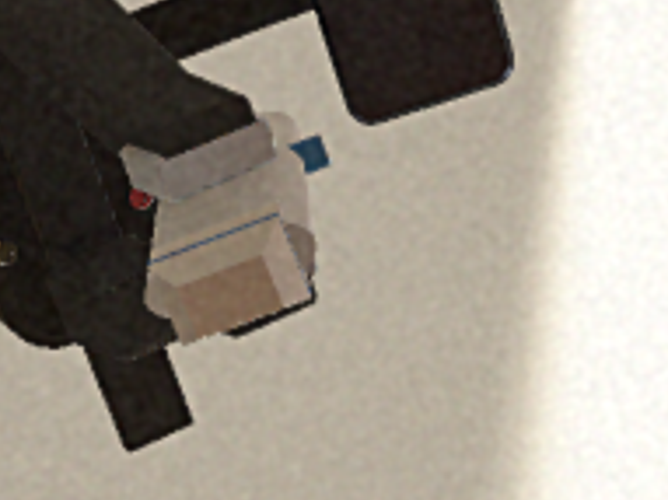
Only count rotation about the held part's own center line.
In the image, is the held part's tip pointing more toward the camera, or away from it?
Toward
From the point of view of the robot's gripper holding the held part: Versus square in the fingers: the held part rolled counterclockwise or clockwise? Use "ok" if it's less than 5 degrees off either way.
ok
